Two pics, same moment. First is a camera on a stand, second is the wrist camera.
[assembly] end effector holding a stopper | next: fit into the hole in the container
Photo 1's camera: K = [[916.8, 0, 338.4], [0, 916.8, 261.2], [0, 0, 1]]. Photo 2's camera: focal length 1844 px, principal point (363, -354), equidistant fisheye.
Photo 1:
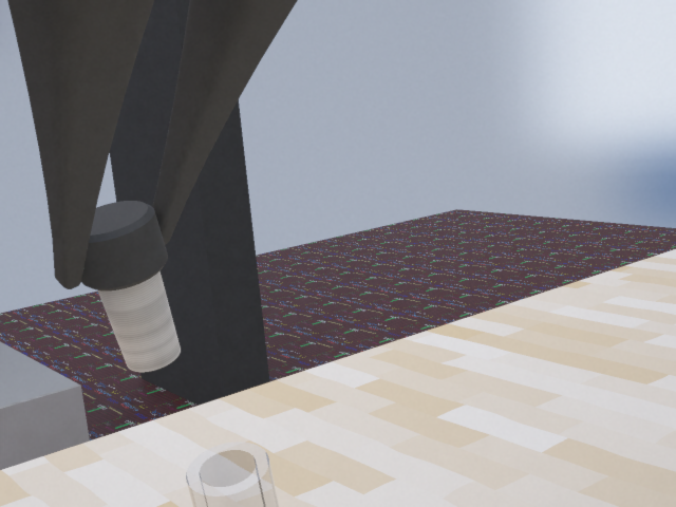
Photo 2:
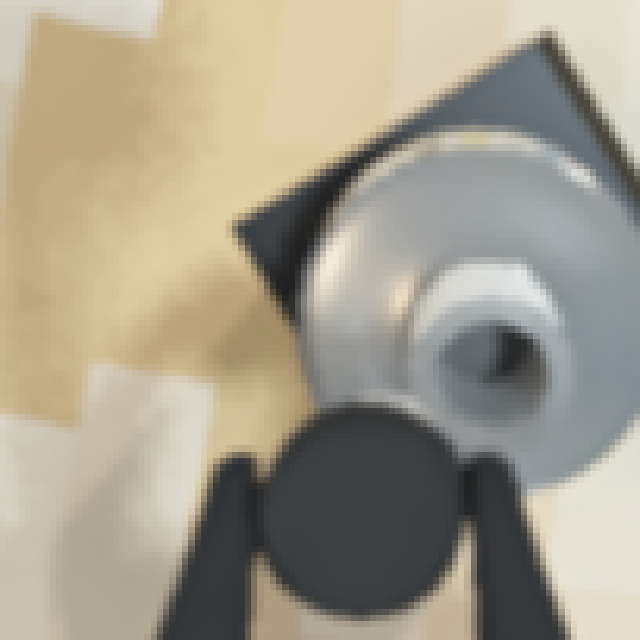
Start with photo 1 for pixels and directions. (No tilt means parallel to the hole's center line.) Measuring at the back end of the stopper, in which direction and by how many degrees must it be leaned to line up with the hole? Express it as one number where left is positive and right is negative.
-3°

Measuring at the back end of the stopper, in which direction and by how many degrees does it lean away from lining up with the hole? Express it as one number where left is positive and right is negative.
+3°

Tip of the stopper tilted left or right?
Right

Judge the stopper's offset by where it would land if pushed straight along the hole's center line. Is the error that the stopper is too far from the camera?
No

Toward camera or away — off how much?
6.5 mm toward the camera.

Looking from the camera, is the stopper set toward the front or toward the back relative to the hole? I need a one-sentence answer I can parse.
It is set toward the front.

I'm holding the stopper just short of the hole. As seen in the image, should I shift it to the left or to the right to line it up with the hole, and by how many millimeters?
To the right, 9.3 mm
